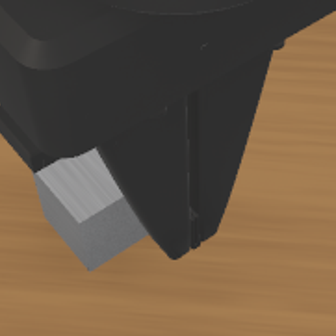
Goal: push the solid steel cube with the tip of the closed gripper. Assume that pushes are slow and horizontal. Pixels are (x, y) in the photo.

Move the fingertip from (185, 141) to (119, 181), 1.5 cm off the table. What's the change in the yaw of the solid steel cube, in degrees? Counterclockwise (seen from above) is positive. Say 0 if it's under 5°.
0
